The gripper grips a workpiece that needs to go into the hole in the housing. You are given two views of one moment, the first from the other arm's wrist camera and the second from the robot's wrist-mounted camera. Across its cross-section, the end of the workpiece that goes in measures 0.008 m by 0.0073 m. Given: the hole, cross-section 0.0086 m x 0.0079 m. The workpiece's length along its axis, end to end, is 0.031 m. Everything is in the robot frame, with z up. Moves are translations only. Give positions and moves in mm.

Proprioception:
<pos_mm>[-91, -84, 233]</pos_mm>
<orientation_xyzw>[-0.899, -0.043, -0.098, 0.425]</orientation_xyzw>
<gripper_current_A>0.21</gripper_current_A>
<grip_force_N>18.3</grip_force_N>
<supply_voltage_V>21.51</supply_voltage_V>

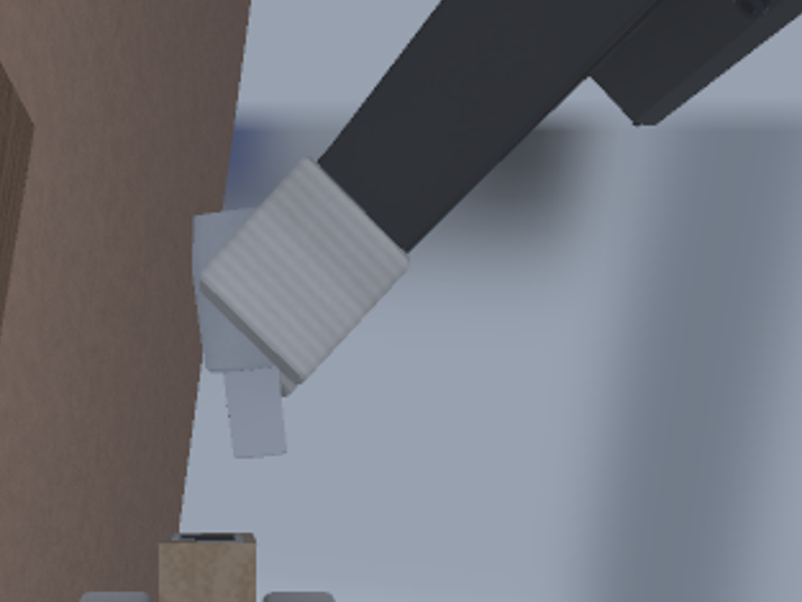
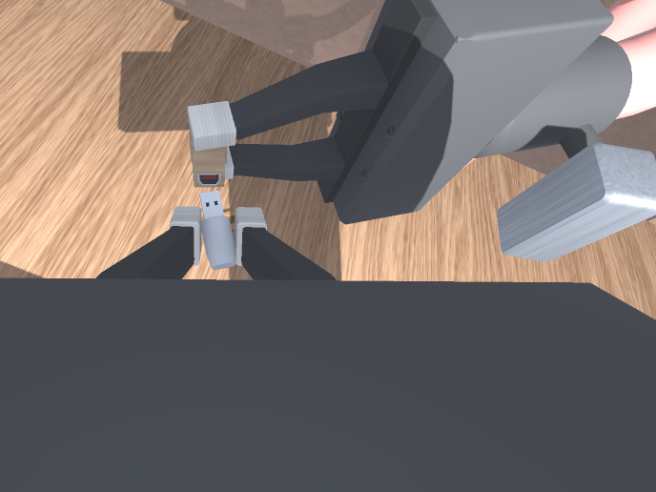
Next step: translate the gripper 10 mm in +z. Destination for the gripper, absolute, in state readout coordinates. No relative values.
[-91, -84, 243]
